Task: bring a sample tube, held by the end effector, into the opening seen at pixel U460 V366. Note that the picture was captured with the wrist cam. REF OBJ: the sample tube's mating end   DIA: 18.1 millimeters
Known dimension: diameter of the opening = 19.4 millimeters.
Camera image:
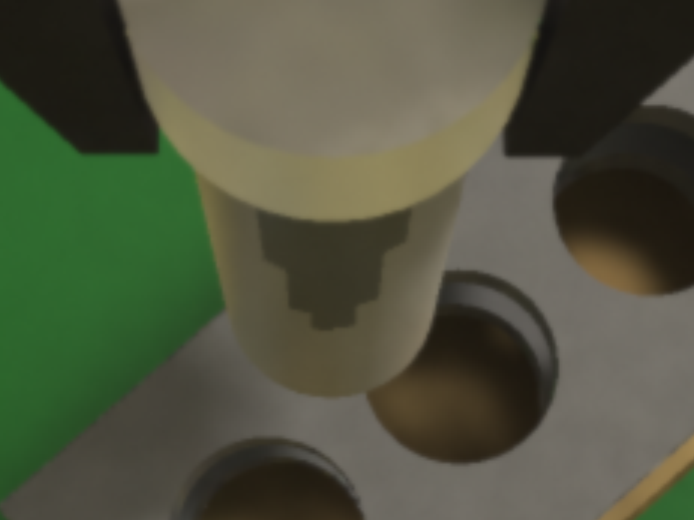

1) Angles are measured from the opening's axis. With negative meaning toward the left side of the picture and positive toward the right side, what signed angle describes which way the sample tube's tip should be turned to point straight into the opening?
+2.1°

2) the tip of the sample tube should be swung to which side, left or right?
right

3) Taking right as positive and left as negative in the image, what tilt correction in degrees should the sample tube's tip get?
2.1°

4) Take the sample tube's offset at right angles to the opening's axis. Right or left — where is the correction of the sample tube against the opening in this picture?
Right

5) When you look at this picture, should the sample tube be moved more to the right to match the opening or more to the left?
right

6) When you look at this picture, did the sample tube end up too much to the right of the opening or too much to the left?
left

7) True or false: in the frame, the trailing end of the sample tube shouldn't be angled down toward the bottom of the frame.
False

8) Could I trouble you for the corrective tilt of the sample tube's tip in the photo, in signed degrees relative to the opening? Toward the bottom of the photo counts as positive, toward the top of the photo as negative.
-3.1°

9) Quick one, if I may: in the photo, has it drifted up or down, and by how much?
Up, 2.6 mm

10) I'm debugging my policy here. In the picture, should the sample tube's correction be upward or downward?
Downward
